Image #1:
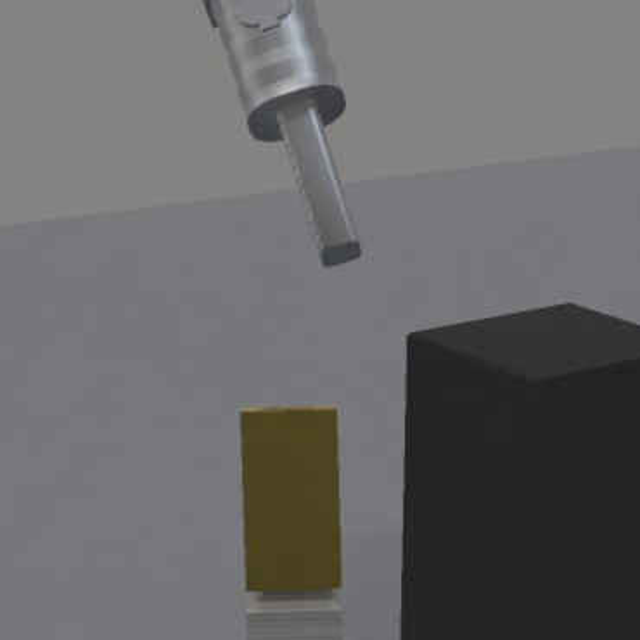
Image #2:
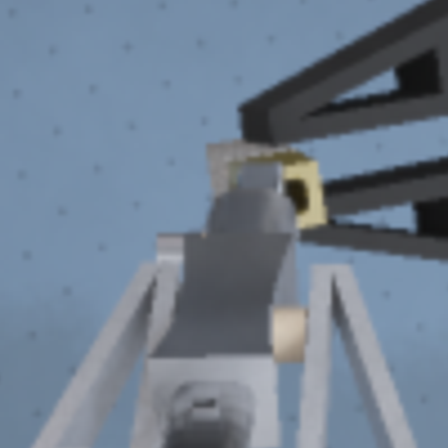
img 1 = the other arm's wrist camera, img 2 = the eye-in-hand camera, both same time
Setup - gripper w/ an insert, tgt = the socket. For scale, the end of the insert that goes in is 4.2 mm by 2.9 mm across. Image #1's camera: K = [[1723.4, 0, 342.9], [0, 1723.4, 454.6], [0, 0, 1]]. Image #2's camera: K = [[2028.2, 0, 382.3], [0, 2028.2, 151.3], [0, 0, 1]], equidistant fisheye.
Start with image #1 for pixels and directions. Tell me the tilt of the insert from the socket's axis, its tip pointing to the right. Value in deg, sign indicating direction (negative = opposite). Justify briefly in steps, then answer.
Tip at (341, 254)
10 mm back along its center line: (300, 125)
If it were straight, that would be at (337, 109)
The difference has a component of 36.9 px to the left
At about 14.29 px/mm, that's 36.9 / 14.29 = 2.6 mm
Its rear end leans asin(2.6 / 10) = 15° that way, so its tip points to the right
So: 15
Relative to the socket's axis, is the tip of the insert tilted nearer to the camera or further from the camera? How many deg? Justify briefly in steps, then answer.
If it were straight, the insert would be seen about 93° from end-on
It's seen about 108° from end-on
Its rear end leans 108 - 93 = 15° further from the camera, so its tip points nearer to the camera
So: nearer, 15 deg
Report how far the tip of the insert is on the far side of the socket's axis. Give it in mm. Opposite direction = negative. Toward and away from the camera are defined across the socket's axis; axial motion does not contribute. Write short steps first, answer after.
Tip at (341, 254), socket at (288, 408)
Gap along the axis ≈ 10.5 mm
Pushed straight in, it lands at (345, 405)
Its miss has a component of 1.6 px further from the camera
Scale that way ≈ 0.49 px/mm
Offset = 1.6 / 0.49 = 3.3 mm
So: 3.3
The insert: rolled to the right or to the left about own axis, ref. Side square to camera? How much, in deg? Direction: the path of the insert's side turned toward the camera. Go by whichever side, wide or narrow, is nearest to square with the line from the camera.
right, 1 deg
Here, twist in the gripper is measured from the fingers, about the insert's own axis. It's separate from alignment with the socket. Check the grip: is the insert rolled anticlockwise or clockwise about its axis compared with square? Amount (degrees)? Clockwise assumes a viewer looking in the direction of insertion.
anticlockwise, 3 deg
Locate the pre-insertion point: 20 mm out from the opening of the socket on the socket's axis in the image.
(279, 111)
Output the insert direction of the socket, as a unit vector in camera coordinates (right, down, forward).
[0.03, 1.00, 0.06]
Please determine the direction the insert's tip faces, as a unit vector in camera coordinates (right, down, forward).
[0.29, 0.94, -0.20]
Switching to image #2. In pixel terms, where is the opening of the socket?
(284, 198)
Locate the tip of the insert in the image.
(262, 176)
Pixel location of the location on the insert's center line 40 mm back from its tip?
(219, 382)
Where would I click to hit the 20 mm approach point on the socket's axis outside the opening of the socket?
(320, 225)
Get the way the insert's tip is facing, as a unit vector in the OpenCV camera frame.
[0.03, -0.38, 0.92]
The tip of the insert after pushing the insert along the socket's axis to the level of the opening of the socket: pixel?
(247, 164)
